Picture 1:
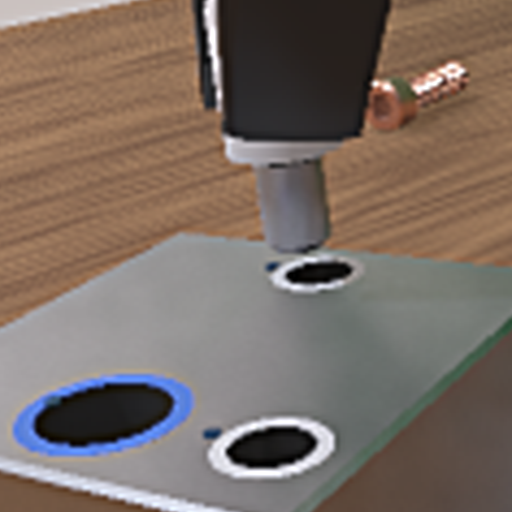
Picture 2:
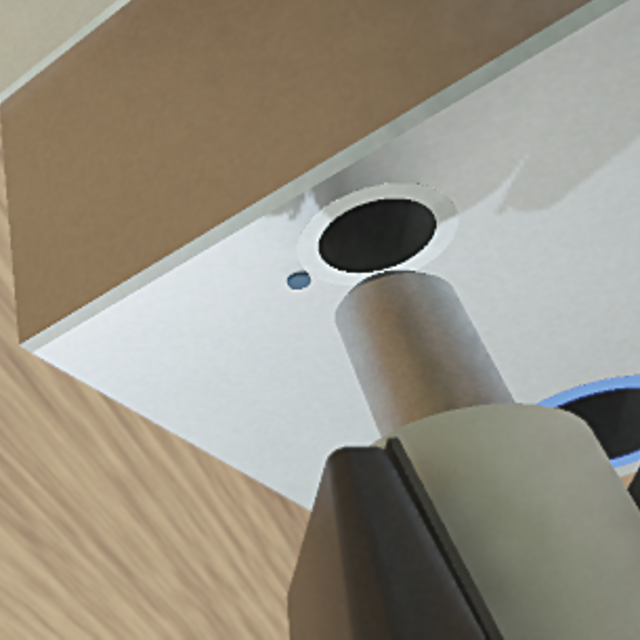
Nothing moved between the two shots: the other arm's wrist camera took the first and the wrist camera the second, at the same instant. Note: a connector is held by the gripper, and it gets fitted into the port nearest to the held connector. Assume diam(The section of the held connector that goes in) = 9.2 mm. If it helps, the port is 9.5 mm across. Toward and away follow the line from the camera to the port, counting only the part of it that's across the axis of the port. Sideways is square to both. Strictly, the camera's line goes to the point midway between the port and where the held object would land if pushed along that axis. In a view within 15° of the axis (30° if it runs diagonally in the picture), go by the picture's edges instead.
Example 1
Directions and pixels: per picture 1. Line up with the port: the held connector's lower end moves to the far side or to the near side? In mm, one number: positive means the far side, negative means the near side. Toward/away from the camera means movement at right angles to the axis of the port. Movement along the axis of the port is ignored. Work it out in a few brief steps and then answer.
Picture 1: leading end at (299,246), port at (318,273)
Picture 2: leading end at (387,294), port at (376,236)
Let g be the gap along the axis, d the offset away from picture 1's camera, and s the offset to the right in picture 1
s ≈ -2.1 mm
In picture 1 it looks 3.9 mm out along the axis: 0.94 g + 0.35 d = 3.9
In picture 2 it looks -1.2 mm across the axis (right is positive): -0.76 d + 0.66 s = -1.2
Solving: g = 4.2 mm, d = -0.2 mm
Answer: 0.2

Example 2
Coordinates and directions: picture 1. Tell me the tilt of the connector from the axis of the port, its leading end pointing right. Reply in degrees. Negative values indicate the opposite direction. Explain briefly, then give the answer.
Leading end at (299,246)
10 mm back along its center line: (290,176)
If it were straight, that would be at (291,176)
The difference has a component of 1.3 px left
At about 7.56 px/mm, that's 1.3 / 7.56 = 0.2 mm
Its back end leans asin(0.2 / 10) = 1° that way, so its leading end points right
Answer: 1

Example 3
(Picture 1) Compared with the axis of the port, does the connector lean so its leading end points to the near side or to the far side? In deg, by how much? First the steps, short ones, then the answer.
Leading end at (299,246)
10 mm back along its center line: (290,176)
If it were straight, that would be at (291,176)
The difference has a component of 0.1 px to the far side
At about 2.06 px/mm, that's 0.1 / 2.06 = 0.0 mm
Its back end leans asin(0.0 / 10) = 0° that way
Answer: 0°
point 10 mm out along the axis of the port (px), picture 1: (310,203)
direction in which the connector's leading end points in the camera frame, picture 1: [0.13, 0.93, 0.34]
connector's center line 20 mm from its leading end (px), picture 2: (510,556)
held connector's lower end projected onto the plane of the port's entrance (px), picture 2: (367,253)
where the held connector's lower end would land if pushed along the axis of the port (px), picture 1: (303,275)
